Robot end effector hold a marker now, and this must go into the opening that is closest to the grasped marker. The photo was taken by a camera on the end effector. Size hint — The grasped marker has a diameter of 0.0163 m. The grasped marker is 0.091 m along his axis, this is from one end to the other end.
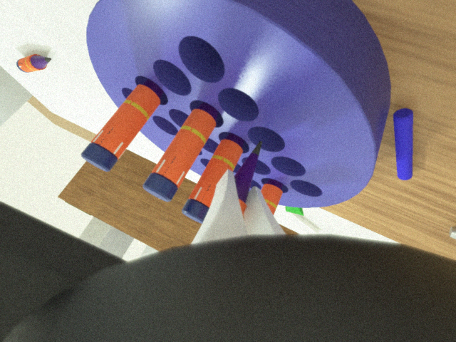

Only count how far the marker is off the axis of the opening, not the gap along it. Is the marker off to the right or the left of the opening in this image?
The left

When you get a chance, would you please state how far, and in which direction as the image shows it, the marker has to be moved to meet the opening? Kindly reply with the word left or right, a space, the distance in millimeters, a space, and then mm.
right 2.0 mm

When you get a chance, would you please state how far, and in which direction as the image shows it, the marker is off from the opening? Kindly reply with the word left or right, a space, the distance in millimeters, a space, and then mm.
left 2.0 mm

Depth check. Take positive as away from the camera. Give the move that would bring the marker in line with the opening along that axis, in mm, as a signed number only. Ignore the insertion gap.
-2.2

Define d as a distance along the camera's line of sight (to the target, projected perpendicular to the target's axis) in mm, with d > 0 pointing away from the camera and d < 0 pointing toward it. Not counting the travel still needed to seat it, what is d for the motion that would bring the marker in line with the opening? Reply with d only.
-2.2
